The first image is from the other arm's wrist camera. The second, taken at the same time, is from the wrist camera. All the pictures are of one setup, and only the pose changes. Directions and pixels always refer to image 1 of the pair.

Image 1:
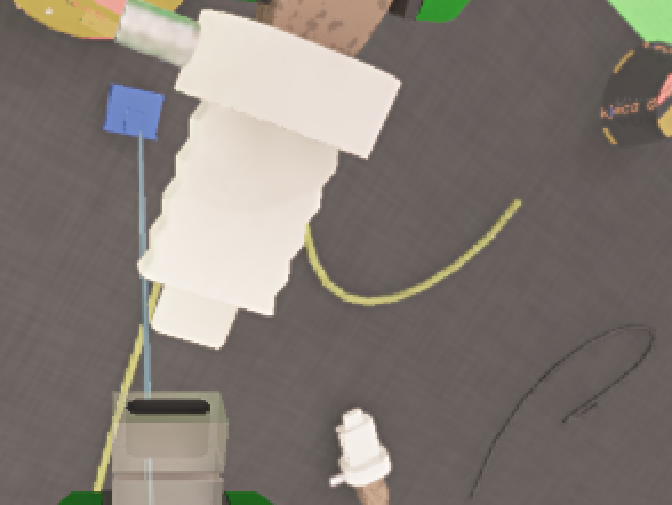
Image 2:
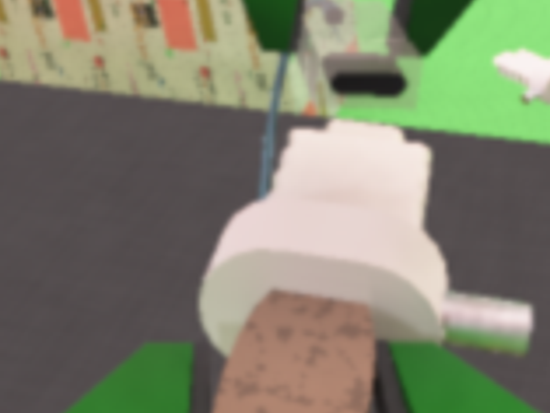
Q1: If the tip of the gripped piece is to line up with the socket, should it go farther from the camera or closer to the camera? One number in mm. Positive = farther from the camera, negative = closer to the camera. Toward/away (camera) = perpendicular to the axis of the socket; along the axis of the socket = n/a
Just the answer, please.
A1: -3.6

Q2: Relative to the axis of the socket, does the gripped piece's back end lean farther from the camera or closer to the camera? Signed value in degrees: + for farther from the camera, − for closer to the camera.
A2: 8

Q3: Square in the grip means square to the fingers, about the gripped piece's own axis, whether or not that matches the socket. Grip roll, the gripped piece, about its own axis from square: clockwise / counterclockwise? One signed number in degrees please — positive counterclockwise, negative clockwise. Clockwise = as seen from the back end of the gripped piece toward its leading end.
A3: 0

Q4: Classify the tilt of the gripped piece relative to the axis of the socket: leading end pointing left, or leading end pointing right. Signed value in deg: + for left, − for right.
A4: 18
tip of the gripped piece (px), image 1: (186,336)

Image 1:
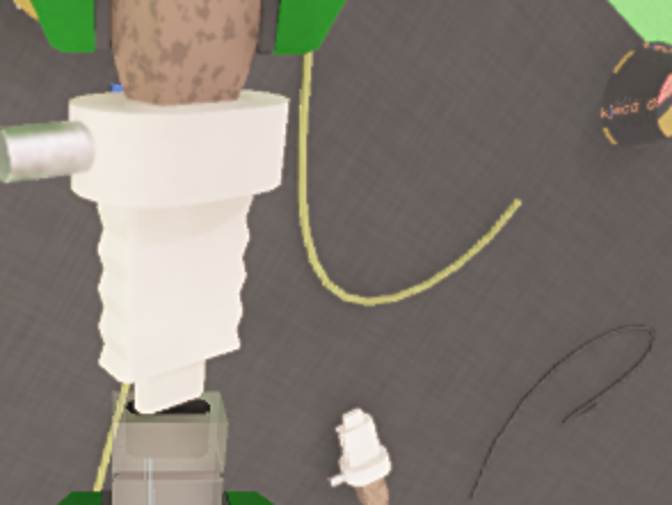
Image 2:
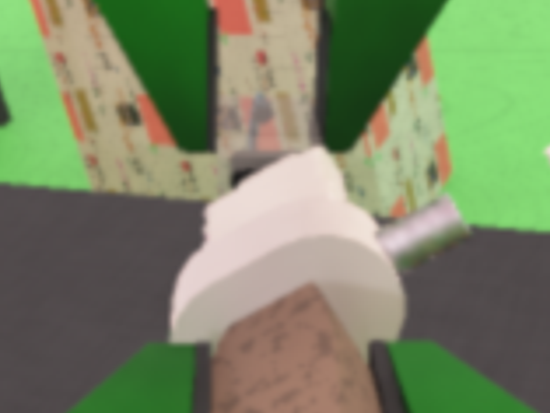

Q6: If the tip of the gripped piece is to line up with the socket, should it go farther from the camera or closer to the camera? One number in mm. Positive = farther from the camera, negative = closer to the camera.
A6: 2.3

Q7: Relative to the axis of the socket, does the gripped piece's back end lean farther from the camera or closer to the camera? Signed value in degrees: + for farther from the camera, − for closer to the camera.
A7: 0

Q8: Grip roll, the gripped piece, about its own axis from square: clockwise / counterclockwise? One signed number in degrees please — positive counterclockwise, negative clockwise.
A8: 31

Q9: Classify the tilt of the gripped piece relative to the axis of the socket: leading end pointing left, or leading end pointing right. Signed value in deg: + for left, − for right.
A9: 0
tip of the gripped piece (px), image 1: (169,399)

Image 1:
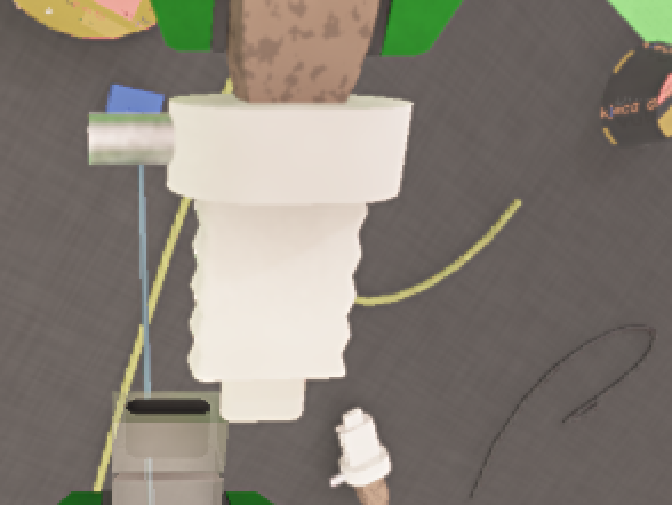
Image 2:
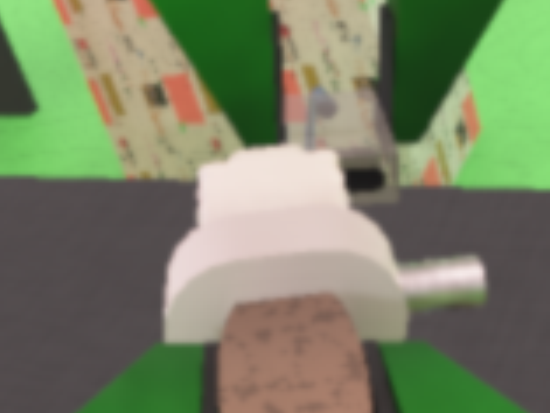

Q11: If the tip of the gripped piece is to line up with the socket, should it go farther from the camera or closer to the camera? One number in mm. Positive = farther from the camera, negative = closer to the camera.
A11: 4.6

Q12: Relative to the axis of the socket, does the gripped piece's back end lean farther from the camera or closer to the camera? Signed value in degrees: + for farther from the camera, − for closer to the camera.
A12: 2

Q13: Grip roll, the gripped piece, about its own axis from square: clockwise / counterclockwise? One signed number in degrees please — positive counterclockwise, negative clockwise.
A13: 7

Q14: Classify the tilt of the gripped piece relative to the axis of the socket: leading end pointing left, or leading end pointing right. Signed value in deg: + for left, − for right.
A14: -1
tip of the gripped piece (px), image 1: (260,414)

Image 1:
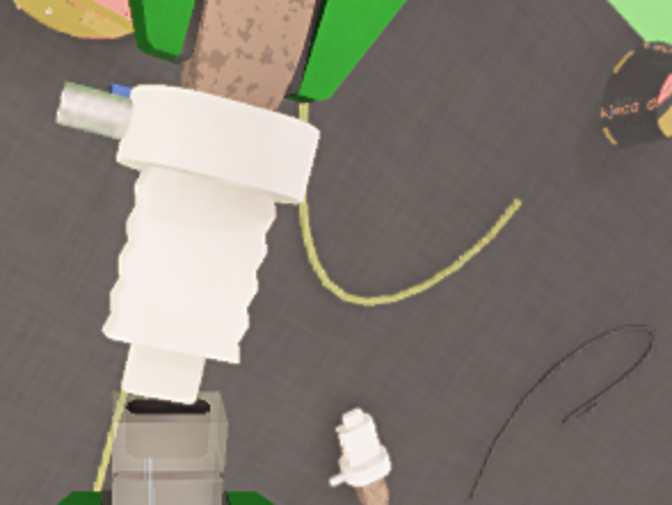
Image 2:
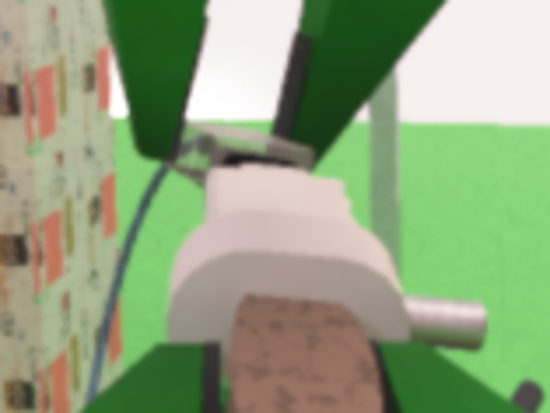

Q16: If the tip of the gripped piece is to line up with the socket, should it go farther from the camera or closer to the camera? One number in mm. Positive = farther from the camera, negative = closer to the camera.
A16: -0.3

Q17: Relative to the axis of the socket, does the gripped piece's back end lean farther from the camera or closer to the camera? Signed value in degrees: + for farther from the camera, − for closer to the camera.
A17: 19

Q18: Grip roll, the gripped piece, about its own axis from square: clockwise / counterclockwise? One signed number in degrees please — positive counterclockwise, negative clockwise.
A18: -6

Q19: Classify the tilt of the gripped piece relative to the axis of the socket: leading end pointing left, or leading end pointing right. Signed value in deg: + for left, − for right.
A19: 11
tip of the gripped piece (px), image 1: (158,395)

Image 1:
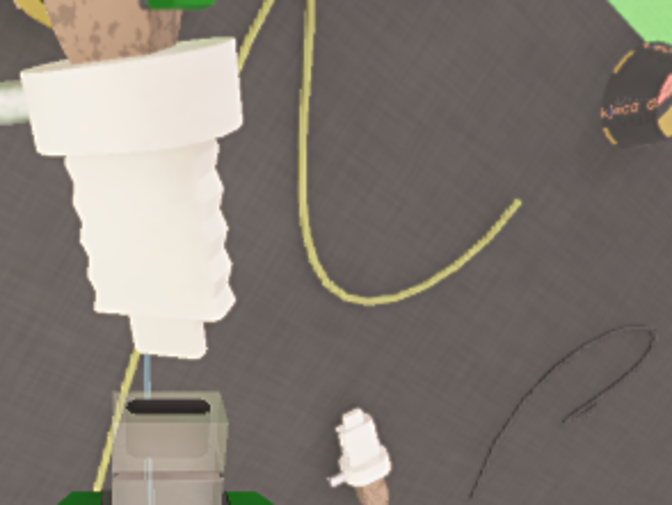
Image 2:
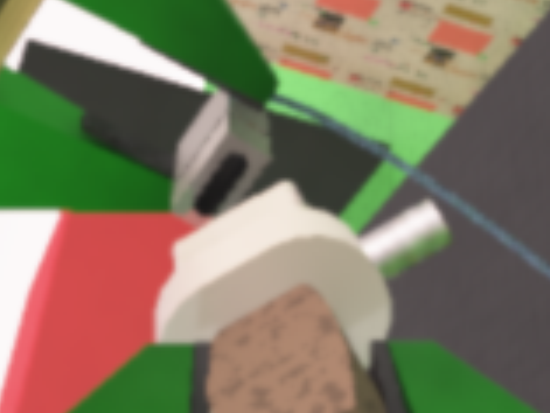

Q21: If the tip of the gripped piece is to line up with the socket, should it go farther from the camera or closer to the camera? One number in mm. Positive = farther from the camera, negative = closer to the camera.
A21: -3.4

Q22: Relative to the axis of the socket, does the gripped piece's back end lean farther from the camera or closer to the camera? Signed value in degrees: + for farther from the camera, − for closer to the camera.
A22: -1

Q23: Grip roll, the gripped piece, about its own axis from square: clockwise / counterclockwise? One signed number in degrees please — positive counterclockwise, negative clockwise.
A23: 29

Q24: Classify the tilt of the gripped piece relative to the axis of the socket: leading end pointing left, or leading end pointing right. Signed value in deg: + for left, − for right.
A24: -10
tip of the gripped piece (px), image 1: (170,350)
